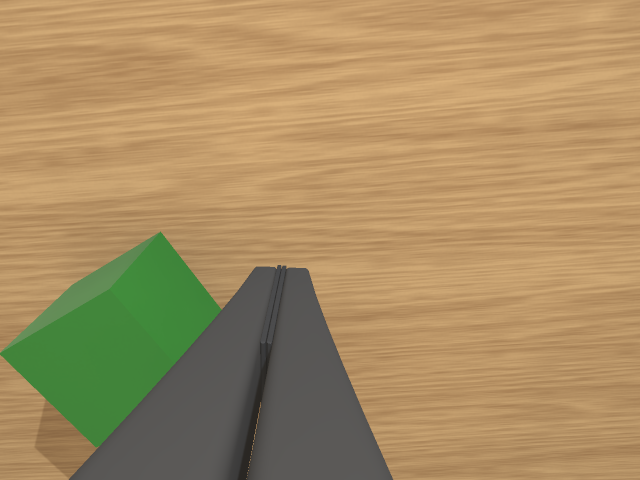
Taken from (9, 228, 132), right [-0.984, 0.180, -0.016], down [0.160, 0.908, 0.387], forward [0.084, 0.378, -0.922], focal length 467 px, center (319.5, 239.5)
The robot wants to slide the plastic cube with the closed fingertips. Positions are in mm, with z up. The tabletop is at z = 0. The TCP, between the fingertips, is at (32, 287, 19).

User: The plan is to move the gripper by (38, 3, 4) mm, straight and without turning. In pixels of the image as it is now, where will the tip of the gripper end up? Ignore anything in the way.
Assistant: (149, 329)

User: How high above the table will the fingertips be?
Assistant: 24 mm

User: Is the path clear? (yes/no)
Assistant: no

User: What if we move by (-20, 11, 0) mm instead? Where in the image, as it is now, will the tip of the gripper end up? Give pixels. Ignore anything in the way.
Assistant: (360, 314)
